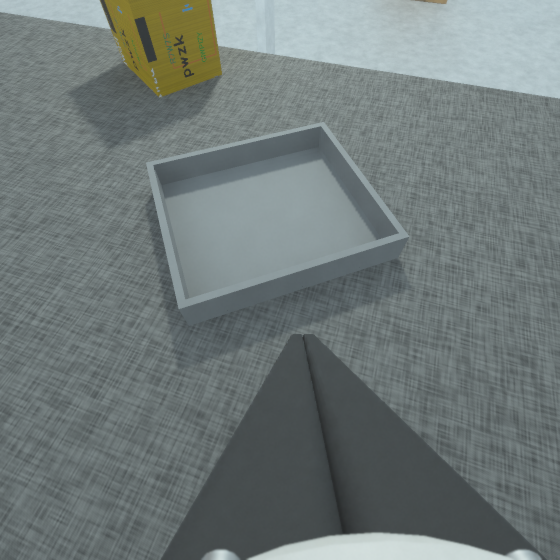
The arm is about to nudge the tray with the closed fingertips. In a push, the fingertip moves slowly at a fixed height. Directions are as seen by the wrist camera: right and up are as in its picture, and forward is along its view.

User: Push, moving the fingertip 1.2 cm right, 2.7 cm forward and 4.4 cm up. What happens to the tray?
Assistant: It slides, and turns counterclockwise by about 10° (seen from above).
